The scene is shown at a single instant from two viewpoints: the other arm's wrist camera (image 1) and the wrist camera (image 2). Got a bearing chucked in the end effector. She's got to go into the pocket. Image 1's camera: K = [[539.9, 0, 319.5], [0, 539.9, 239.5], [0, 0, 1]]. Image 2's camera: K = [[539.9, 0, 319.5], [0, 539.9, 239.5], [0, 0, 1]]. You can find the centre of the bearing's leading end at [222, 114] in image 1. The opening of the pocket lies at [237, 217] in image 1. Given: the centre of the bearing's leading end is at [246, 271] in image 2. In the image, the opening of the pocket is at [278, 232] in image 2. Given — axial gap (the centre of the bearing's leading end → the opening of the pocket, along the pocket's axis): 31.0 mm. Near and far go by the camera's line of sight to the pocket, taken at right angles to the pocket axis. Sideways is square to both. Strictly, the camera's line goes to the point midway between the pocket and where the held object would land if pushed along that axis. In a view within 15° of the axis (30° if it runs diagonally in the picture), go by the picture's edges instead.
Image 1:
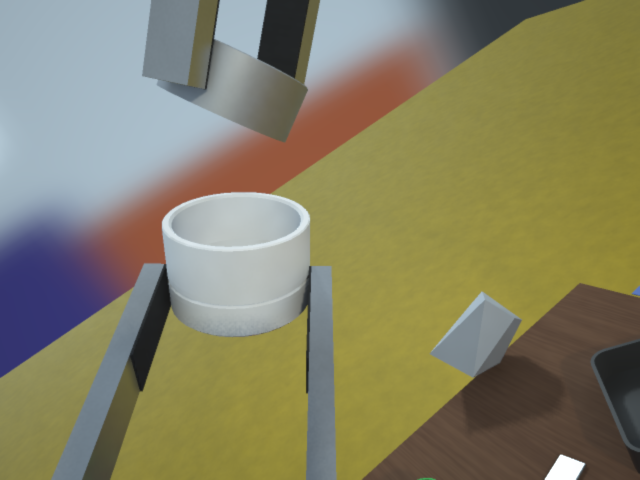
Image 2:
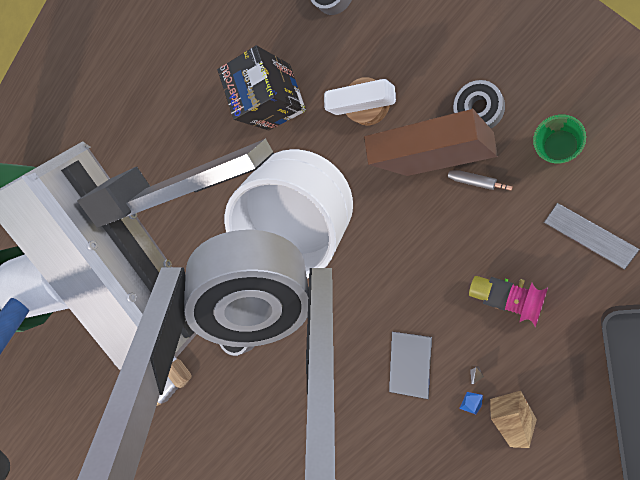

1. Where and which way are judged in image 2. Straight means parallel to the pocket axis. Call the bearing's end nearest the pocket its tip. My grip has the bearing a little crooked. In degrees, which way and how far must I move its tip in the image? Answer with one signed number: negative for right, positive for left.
-27°
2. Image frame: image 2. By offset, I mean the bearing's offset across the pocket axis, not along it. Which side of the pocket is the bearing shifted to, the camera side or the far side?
The camera side, 2.8 mm.
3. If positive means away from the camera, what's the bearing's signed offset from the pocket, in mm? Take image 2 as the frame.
-2.8 mm
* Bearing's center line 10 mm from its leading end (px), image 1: [236, 80]
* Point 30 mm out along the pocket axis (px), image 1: [231, 119]
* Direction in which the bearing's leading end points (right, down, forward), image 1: [-0.41, 0.89, 0.17]
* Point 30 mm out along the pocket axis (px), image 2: [247, 277]
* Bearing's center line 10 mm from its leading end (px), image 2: [247, 295]
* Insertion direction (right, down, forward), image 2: [0.28, -0.51, 0.81]
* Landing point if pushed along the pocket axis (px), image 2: [278, 225]
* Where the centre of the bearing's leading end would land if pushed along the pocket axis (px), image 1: [229, 215]
